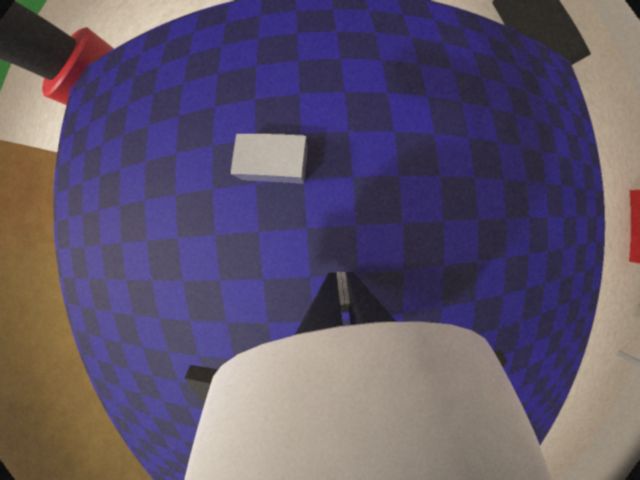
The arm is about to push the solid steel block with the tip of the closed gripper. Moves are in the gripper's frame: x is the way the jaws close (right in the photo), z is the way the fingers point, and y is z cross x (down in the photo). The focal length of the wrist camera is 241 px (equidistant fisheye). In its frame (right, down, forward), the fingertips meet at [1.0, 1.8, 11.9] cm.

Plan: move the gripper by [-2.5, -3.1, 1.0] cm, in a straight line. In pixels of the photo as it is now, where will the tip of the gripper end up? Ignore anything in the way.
[288, 209]

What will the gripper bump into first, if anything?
Nothing
